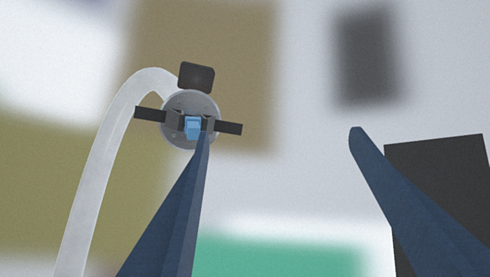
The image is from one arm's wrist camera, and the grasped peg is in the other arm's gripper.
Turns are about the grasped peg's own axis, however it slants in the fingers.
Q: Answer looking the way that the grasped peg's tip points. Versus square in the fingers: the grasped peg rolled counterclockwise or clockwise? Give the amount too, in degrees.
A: 7.2° clockwise
